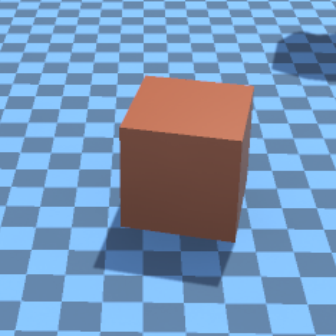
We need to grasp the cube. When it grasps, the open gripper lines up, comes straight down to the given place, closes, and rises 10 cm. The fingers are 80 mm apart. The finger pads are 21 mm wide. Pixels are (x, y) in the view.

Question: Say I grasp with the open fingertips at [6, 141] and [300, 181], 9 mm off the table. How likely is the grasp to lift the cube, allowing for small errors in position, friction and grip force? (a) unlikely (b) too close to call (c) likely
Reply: c
